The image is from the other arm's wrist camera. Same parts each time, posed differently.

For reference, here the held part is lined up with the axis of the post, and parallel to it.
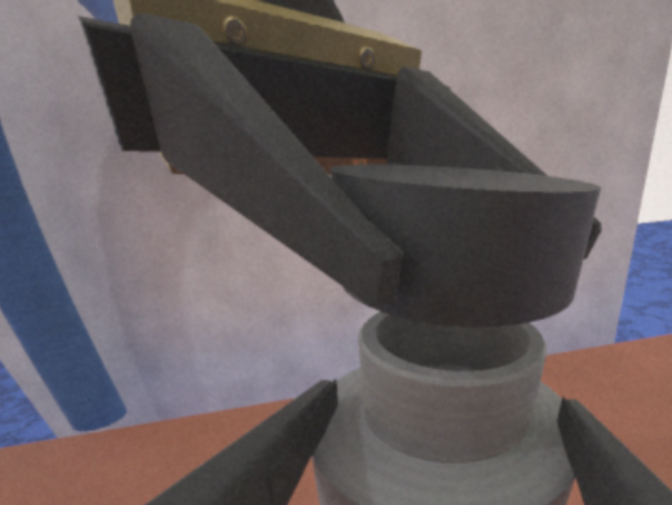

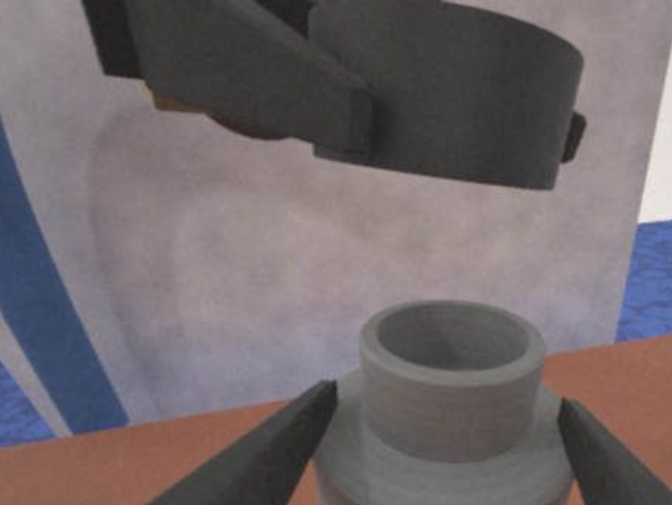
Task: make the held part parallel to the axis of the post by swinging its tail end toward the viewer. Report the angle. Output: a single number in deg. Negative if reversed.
2
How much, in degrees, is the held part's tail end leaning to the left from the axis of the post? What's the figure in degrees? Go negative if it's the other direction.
-4
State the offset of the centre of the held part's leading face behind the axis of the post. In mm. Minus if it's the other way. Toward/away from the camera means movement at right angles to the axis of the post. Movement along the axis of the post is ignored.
8.9

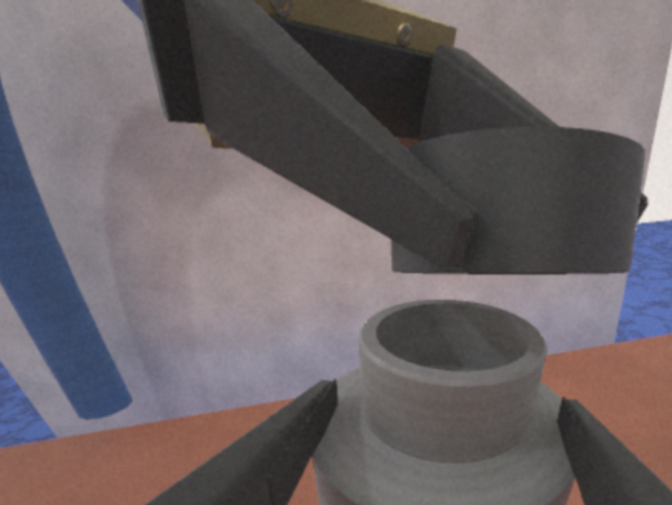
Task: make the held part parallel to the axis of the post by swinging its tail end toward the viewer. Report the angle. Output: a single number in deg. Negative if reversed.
15
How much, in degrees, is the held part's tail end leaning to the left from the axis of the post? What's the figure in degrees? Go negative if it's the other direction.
5
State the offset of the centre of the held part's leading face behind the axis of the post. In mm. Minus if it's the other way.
2.3

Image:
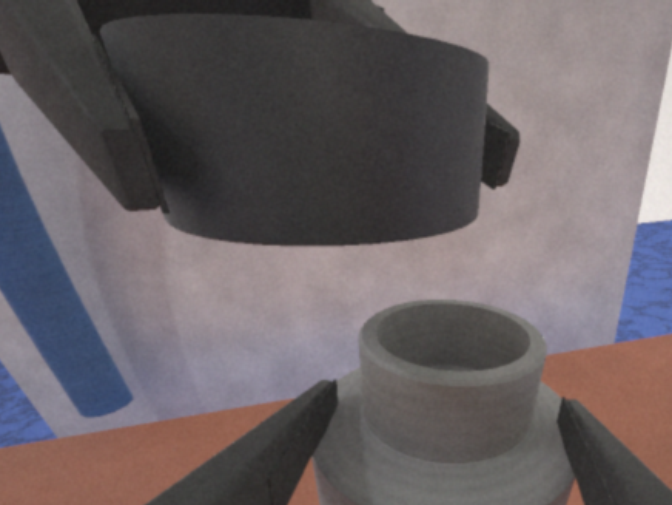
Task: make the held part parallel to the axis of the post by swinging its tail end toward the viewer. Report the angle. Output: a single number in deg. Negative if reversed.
-1
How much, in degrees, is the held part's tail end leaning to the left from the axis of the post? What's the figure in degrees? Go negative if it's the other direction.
2
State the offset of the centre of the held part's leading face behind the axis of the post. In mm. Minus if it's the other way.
-7.8

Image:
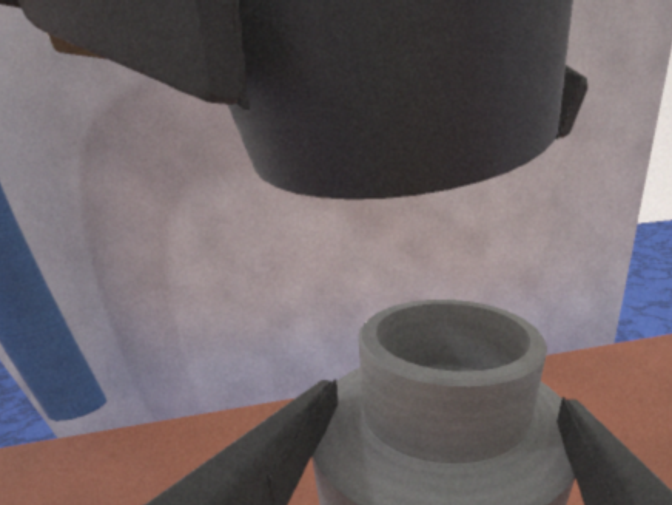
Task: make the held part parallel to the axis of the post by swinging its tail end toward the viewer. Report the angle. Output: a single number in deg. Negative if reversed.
-16
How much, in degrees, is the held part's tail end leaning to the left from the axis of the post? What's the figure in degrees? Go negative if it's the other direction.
8
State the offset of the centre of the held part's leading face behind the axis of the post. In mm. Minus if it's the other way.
-5.6

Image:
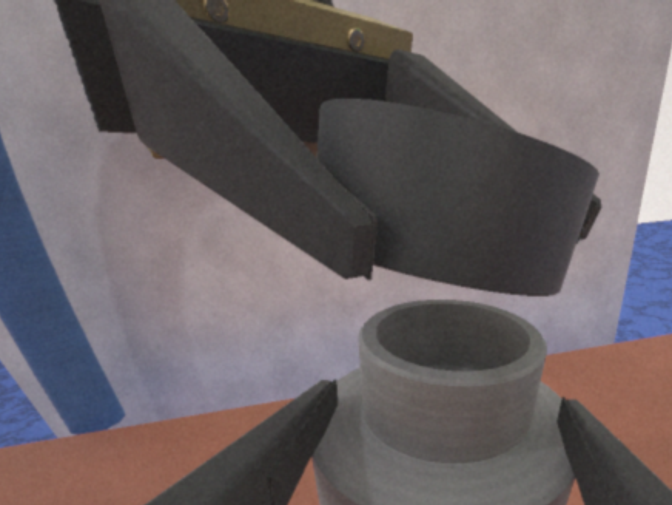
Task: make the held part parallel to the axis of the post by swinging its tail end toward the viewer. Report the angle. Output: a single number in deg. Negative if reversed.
8
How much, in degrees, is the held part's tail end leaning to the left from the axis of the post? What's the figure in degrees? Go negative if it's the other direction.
-9
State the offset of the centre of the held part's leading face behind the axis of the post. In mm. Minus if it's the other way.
-3.3
